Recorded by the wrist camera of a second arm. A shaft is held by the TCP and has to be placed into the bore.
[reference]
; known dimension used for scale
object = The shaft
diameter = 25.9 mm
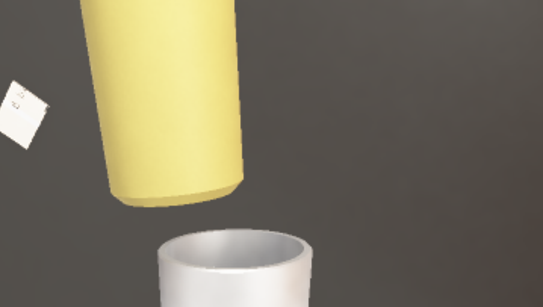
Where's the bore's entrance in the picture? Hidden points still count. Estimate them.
(234, 247)
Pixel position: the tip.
(178, 194)
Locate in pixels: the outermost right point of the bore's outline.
(303, 245)
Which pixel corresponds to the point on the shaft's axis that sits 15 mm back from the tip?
(169, 111)
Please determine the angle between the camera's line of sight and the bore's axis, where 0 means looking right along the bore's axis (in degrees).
74.7
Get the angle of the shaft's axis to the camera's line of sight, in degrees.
80.7
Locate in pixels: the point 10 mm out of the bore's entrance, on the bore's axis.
(234, 198)
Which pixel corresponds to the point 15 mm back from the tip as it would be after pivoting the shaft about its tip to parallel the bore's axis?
(174, 110)
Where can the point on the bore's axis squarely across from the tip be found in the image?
(234, 189)
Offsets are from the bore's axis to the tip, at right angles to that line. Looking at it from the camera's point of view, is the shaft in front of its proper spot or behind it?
front
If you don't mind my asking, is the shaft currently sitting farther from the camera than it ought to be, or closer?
closer
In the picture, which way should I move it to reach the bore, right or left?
right
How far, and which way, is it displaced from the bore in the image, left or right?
11 mm left
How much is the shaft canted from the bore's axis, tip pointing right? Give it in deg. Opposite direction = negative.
3.9
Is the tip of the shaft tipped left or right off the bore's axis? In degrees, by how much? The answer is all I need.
3.9° right
